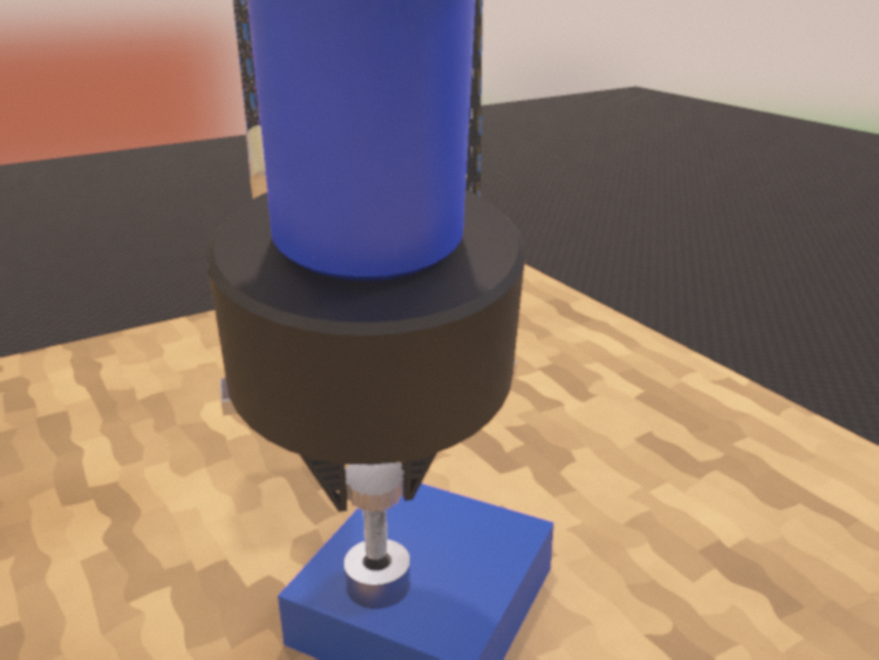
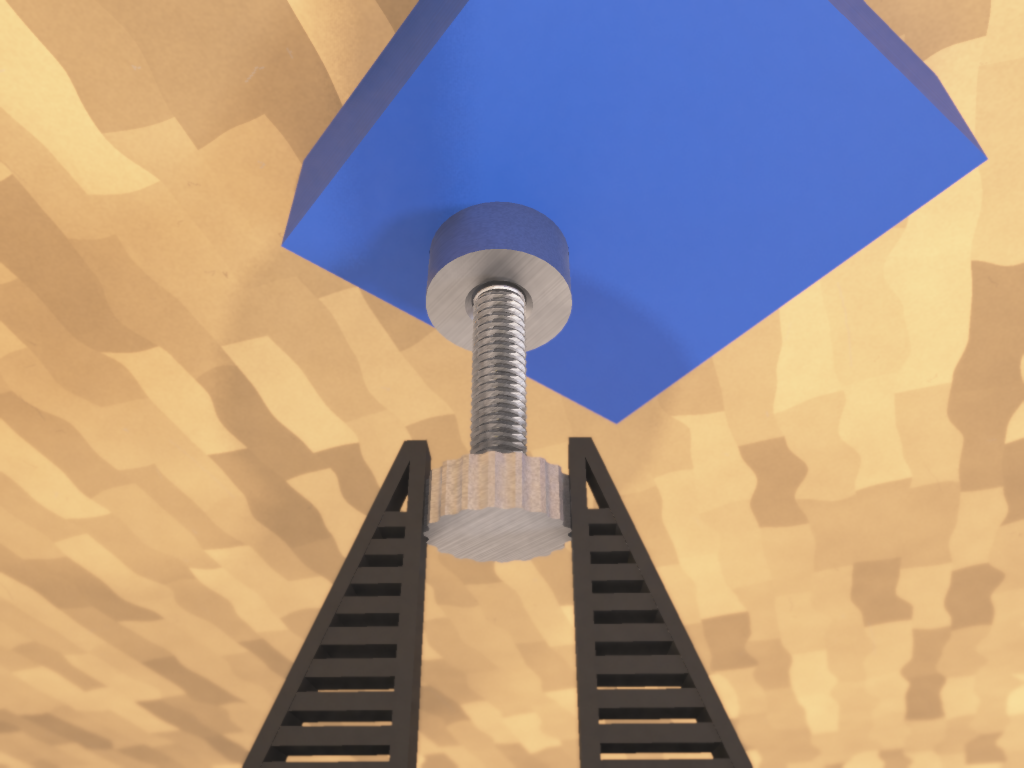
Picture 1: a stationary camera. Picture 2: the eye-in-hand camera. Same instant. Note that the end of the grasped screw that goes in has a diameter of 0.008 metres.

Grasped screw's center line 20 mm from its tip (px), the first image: [375, 511]
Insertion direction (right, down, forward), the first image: [0.01, 0.90, 0.44]
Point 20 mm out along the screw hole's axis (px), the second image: [497, 404]
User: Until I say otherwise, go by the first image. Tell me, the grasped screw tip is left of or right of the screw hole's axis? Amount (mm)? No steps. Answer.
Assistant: 0.2 mm left
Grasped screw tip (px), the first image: [376, 551]
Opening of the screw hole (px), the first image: [377, 560]
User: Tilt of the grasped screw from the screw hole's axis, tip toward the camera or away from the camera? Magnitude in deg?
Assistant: 10° away
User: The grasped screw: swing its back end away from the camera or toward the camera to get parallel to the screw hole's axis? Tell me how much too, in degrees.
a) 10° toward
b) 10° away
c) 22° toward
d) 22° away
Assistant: b
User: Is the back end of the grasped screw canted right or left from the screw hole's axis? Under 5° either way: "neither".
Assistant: neither
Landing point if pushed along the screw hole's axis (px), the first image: [376, 555]
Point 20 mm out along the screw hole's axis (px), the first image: [374, 514]
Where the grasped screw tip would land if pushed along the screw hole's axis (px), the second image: [499, 291]
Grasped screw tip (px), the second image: [499, 299]
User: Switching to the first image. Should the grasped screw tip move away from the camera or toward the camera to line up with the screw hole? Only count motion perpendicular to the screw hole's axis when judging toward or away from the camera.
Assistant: Toward
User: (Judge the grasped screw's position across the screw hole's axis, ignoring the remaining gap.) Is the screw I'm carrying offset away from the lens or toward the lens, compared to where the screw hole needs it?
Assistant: It's offset away from the lens.
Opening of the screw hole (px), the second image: [498, 305]
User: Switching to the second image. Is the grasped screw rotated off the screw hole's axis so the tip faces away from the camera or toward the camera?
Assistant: Toward
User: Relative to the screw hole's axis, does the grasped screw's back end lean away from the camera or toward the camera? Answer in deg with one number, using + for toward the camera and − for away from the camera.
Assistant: -10
